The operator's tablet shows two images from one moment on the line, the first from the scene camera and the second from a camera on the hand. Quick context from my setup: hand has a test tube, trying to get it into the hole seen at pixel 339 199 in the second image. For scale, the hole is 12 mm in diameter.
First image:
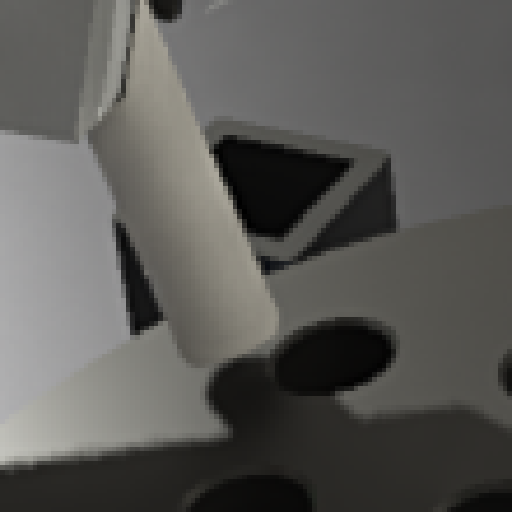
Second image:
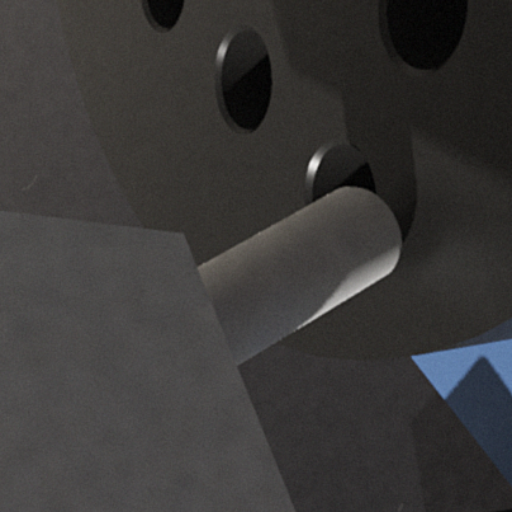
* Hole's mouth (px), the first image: (332, 355)
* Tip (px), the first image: (233, 344)
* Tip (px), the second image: (367, 228)
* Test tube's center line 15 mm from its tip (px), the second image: (262, 290)
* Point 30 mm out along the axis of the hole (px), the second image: (95, 226)
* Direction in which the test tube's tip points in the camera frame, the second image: [0.80, -0.45, 0.40]
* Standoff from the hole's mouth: 3.0 mm
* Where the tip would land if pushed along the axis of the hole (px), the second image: (390, 226)
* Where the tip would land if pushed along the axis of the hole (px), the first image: (240, 370)
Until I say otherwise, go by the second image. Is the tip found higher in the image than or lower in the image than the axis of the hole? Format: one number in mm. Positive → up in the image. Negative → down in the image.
-3.5
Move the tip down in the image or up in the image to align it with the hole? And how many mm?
Up, 3.5 mm
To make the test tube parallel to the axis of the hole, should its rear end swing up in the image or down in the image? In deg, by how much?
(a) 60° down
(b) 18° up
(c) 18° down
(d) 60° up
b
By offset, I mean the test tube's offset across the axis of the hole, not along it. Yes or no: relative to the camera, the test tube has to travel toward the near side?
No
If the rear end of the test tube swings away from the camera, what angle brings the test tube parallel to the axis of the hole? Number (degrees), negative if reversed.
5
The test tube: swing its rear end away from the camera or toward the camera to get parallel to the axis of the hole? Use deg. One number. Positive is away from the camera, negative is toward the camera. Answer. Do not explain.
5
